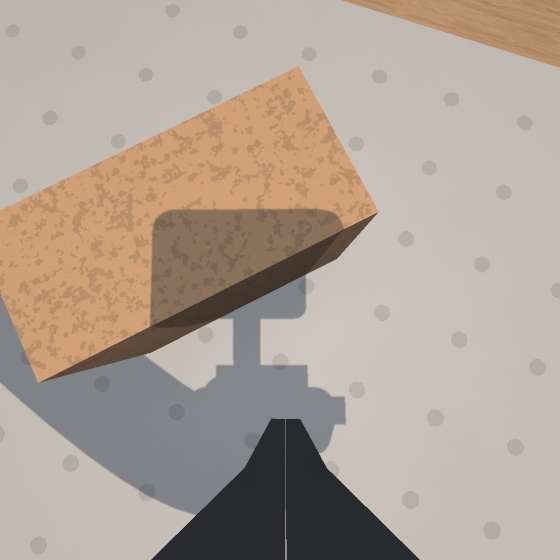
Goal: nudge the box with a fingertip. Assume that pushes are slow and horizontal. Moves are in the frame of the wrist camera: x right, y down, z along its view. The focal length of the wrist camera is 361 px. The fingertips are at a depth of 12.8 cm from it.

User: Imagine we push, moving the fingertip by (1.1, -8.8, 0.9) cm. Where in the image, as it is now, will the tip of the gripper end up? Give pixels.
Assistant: (313, 195)

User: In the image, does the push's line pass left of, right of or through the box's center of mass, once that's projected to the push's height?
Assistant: Right of it

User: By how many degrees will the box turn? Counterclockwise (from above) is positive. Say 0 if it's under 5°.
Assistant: 21

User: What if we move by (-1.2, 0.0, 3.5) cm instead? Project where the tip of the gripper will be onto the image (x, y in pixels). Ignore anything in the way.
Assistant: (257, 402)

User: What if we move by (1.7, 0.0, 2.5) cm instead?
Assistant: (324, 411)

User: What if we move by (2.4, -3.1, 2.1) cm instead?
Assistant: (344, 339)

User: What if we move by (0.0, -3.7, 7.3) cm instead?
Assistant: (283, 312)

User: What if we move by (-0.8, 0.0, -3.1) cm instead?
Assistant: (258, 486)

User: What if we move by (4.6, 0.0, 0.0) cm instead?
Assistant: (414, 436)

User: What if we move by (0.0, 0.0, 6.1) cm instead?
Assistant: (283, 386)

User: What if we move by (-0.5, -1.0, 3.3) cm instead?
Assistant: (273, 382)
